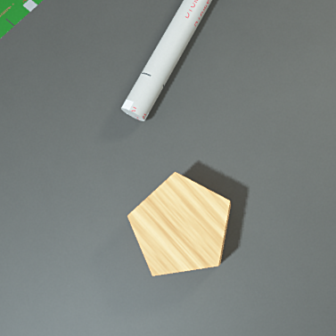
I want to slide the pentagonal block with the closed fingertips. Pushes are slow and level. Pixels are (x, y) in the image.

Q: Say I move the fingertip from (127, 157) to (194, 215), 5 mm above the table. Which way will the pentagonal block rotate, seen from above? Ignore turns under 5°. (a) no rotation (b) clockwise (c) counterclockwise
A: b
